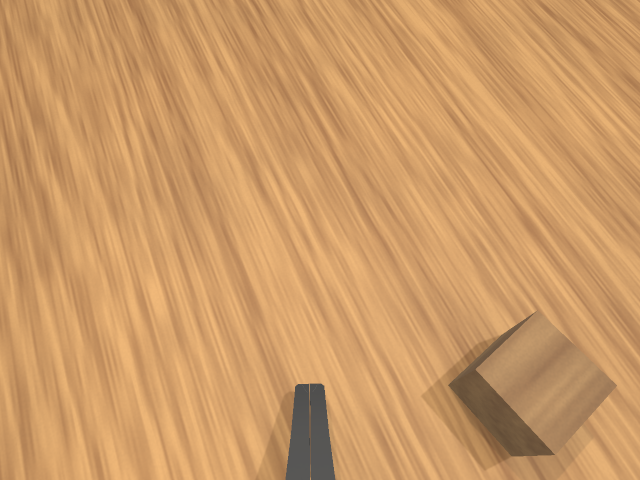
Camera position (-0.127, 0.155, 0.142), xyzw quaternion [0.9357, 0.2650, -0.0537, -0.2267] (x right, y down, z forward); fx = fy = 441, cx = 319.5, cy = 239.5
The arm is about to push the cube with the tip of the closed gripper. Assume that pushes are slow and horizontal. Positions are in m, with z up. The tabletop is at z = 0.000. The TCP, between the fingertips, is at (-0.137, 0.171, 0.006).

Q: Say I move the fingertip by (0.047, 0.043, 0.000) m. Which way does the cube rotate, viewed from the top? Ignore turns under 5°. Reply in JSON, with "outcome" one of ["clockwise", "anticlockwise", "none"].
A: {"outcome": "clockwise"}

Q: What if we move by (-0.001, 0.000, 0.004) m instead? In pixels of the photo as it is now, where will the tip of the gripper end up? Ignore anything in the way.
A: (306, 388)

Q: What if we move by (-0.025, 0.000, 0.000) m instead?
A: (240, 347)
